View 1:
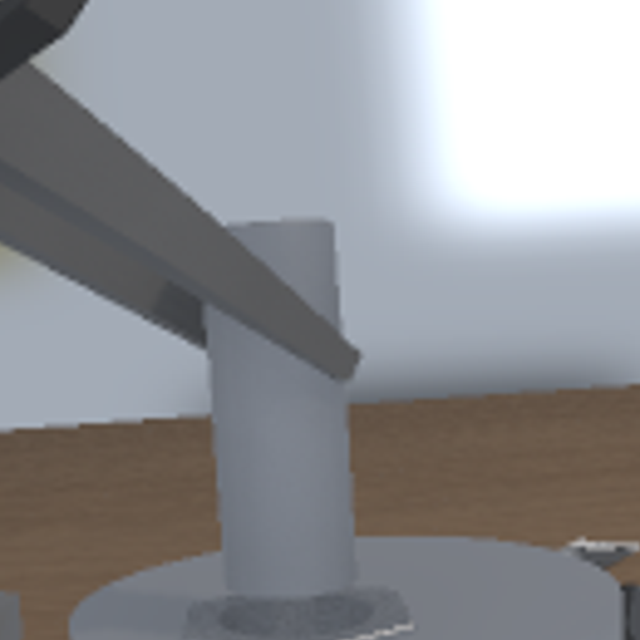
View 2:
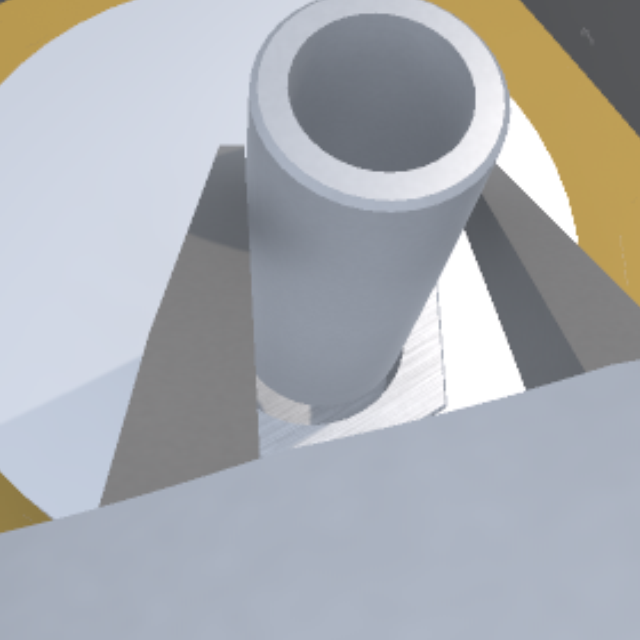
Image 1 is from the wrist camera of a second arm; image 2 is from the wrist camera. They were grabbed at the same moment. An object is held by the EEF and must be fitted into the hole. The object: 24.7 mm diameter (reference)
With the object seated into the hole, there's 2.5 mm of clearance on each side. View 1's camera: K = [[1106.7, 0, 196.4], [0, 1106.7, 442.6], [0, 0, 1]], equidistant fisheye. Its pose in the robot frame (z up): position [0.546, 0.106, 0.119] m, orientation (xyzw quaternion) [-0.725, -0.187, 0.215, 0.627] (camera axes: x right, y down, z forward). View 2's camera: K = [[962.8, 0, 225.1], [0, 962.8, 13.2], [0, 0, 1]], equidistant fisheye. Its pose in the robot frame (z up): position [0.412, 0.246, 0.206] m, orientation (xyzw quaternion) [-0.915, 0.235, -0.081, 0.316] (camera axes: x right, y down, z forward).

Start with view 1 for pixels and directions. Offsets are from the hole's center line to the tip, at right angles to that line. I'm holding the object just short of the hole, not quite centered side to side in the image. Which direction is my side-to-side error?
Leftward.

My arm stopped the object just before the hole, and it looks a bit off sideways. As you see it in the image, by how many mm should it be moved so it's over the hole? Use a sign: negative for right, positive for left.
-0.6 mm

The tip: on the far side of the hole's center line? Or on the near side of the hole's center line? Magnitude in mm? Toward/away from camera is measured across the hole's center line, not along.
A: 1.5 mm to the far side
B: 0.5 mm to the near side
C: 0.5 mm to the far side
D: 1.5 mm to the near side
D

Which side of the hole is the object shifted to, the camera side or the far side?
The camera side, 1.5 mm.
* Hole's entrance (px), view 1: x=296, y=614
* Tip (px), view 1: x=290, y=581
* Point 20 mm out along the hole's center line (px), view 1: x=289, y=510
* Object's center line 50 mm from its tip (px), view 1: x=272, y=312
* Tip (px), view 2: x=321, y=328
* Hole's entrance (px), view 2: x=311, y=335
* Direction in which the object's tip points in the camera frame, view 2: [0.00, 0.62, 0.79]
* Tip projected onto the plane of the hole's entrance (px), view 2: x=317, y=342
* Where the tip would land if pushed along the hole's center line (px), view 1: x=292, y=616
